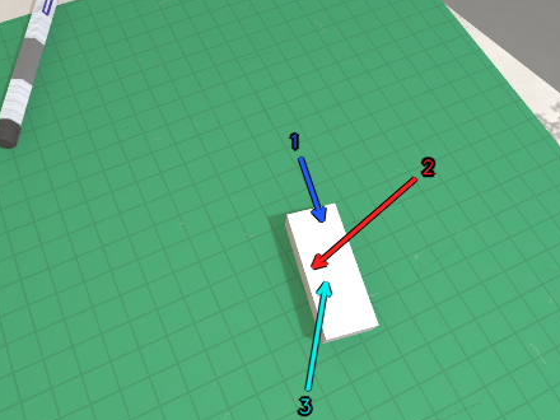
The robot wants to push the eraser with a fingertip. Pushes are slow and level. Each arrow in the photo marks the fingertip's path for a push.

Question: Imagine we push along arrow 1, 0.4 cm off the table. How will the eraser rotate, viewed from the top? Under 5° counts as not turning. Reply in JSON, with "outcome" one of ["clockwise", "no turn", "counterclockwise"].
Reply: {"outcome": "no turn"}
